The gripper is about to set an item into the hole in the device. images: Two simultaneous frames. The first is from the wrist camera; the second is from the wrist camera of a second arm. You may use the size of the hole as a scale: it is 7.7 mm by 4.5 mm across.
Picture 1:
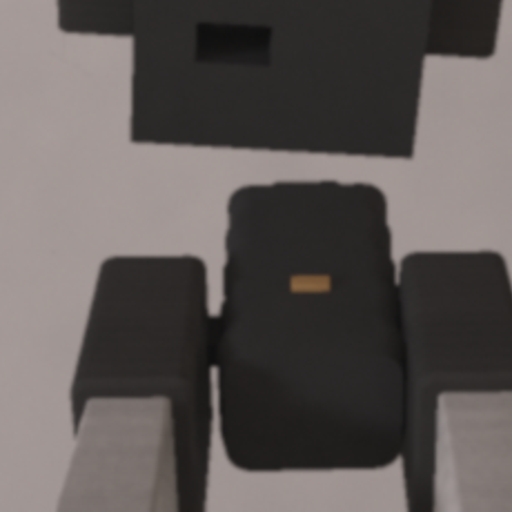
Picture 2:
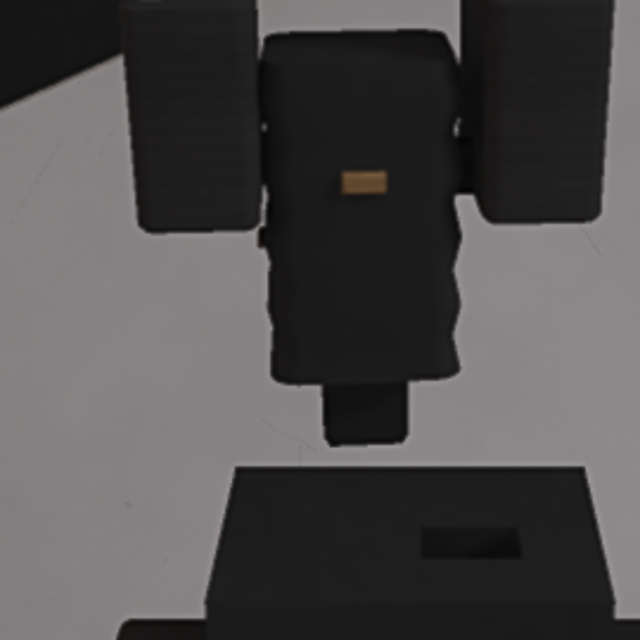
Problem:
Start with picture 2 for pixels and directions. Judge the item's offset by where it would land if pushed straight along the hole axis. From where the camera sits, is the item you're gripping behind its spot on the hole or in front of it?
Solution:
Behind
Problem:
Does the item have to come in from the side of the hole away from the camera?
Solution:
Yes
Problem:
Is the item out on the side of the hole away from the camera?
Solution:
Yes
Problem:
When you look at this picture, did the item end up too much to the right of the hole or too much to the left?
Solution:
left
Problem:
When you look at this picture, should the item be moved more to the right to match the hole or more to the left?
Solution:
right
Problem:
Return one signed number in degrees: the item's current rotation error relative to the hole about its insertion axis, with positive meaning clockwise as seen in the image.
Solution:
-5
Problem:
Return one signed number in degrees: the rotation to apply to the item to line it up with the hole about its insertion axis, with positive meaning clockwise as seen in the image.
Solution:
5
